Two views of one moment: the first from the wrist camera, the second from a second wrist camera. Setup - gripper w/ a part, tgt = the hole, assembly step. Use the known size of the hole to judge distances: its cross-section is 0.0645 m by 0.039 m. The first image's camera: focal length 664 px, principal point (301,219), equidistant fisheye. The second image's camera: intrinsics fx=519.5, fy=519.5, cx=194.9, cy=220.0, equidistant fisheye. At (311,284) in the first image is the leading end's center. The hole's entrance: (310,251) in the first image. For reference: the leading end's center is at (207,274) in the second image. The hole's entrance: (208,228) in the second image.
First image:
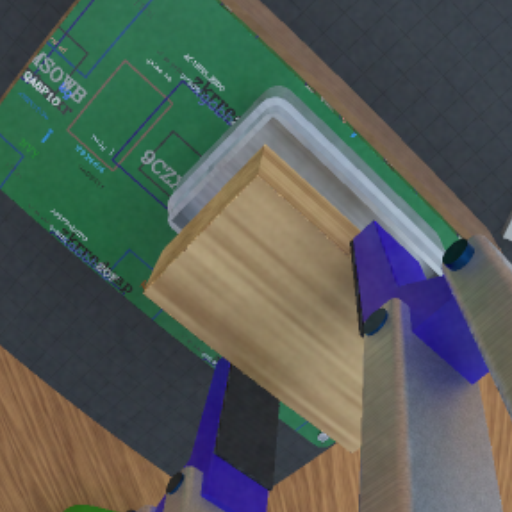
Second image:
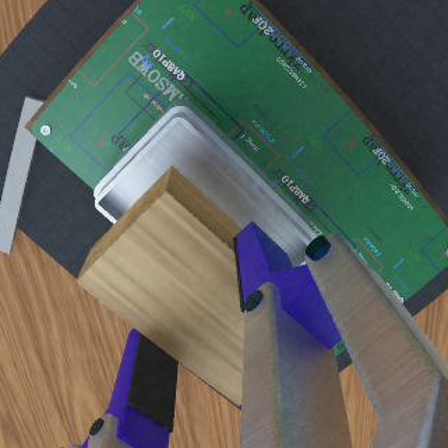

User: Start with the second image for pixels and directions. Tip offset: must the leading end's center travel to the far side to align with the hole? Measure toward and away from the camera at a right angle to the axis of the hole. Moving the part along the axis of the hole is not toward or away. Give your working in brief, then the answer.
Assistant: The second image: leading end at (207,274), hole at (208,228)
The first image: leading end at (311,284), hole at (310,251)
Let g be the gap along the axis, d the offset away from the second image's camera, and s the offset to the right in the second image
s ≈ -0.2 mm
In the second image it looks 13.4 mm out along the axis: 0.4 g + 0.92 d = 13.4
In the first image it looks 7.4 mm out along the axis: 0.43 g - 0.9 d + 0.01 s = 7.4
Solving: g = 25.0 mm, d = 3.7 mm
So: no

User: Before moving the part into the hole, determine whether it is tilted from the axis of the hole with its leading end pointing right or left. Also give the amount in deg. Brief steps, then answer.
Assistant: Leading end at (207,274)
20 mm back along its center line: (206,311)
If it were straight, that would be at (207,311)
The difference has a component of 0.1 px left
At about 3.88 px/mm, that's 0.1 / 3.88 = 0.0 mm
Its back end leans asin(0.0 / 20) = 0° that way
So: 0 deg

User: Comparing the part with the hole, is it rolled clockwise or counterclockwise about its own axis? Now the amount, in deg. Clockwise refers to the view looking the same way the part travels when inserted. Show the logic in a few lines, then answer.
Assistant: Across its leading end, its midline runs from (129,207) to (275,332)
Matched to the hole, that would run from (130,206) to (274,333)
So it's rolled about 1° counterclockwise
So: 1 deg counterclockwise
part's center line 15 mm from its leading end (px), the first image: (310,318)
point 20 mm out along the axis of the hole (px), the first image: (310,288)
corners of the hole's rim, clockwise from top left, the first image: (273,116), (445,281), (342,365), (171,220)
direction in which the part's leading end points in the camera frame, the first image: [0.02, -0.38, 0.92]
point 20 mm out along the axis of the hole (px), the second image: (208,255)
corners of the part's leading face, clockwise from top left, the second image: (171,164), (317,298), (236,363), (91,247)
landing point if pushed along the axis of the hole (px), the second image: (207,238)
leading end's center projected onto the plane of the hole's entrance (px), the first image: (311,239)
